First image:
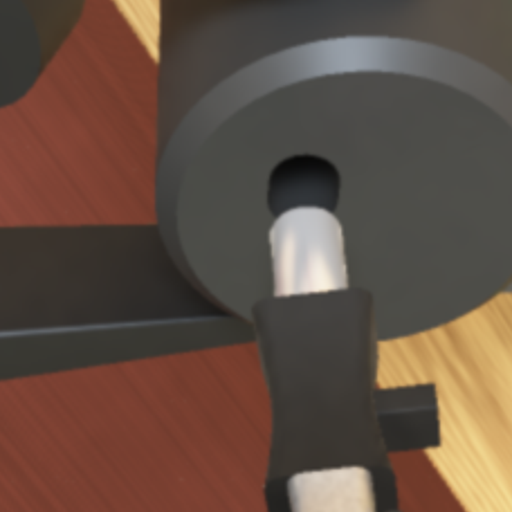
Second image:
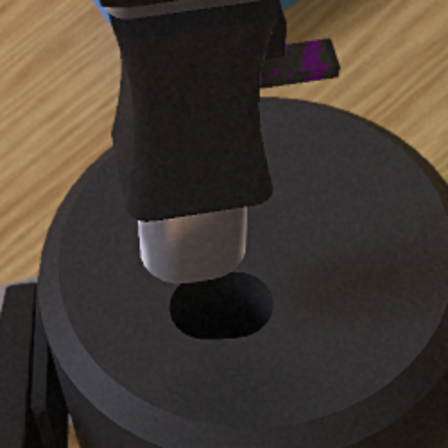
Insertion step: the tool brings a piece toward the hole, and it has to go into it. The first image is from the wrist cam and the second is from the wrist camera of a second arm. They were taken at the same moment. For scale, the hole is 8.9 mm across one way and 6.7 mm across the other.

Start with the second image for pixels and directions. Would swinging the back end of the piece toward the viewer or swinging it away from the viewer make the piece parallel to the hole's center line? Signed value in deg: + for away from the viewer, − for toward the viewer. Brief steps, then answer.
If it were straight, the piece would be seen about 35° from end-on
It's seen about 37° from end-on
Its back end leans 37 - 35 = 2° away from the viewer, so its tip points toward the viewer
Final answer: -2
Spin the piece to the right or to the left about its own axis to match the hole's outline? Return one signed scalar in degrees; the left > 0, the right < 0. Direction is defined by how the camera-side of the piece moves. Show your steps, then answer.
Across its tip, its midline runs from x=144, y=259 to x=241, y=243
Matched to the hole, that would run from x=143, y=252 to x=242, y=250
So it's rolled about 10° to the right
Final answer: 10
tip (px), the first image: x=306, y=238
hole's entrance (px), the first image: x=303, y=191
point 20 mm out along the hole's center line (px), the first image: x=312, y=344
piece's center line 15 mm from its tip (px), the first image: x=319, y=367
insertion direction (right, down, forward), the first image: [-0.03, -0.73, 0.69]
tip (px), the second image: x=193, y=251
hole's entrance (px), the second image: x=221, y=305
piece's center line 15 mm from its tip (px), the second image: x=190, y=127
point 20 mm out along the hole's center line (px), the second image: x=205, y=161
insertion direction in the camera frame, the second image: [0.07, 0.60, 0.79]
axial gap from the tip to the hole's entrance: 8.5 mm
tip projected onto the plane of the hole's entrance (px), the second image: x=200, y=307
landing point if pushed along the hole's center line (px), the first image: x=303, y=176
